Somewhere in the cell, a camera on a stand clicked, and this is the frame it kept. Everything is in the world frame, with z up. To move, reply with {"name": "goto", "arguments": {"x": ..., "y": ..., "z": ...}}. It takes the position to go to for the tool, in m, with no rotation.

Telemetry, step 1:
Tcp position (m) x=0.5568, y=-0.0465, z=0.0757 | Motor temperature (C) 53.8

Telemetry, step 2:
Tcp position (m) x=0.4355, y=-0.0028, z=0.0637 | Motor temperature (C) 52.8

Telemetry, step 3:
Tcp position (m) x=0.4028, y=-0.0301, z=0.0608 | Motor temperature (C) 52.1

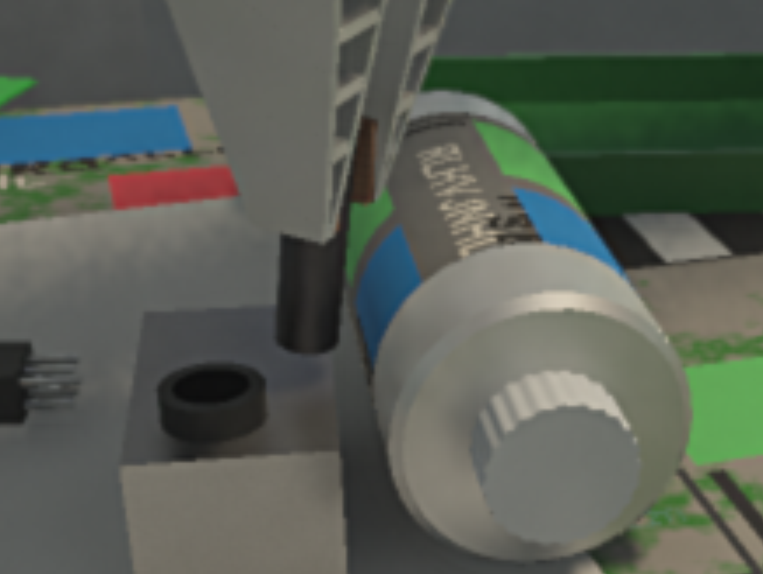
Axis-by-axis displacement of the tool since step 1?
x=-0.1540, y=0.0164, z=-0.0149

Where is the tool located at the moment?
x=0.4028, y=-0.0301, z=0.0608

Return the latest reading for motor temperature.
52.1 C

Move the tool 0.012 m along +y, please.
{"name": "goto", "arguments": {"x": 0.4028, "y": -0.0181, "z": 0.0608}}
